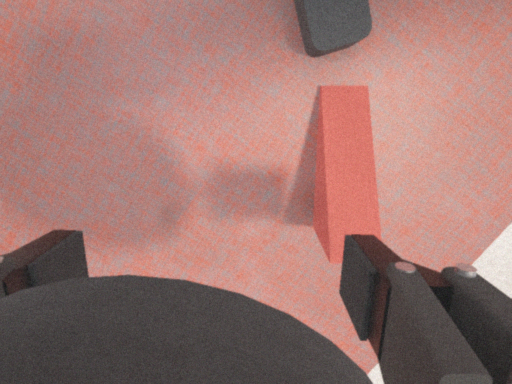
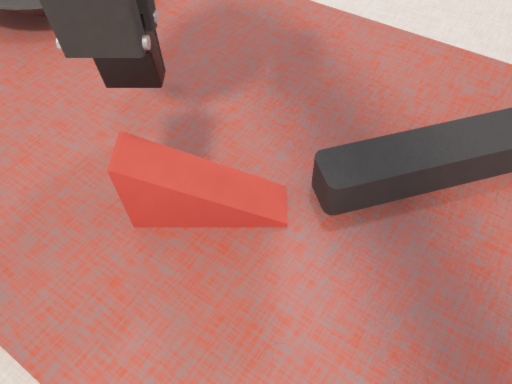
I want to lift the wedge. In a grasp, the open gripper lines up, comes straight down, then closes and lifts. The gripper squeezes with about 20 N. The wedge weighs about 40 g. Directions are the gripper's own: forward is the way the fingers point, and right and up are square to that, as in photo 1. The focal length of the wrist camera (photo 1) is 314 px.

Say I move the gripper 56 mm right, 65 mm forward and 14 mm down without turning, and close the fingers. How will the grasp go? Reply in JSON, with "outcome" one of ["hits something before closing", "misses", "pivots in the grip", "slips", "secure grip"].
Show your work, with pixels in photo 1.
Open fingertips: [252, 227] and [409, 230]
Their height above the table: 9 mm
Way in: clear.
The fingers overlap it by 35 mm from their tips.
Width at the pads: 23 mm
Once gripped, the pads press on it head-on.
Weight: about 40 g
Center of mass: [343, 187], 24 mm horizontally from the middle of where it's gripped
The pads can hold that.
Answer: {"outcome": "secure grip"}
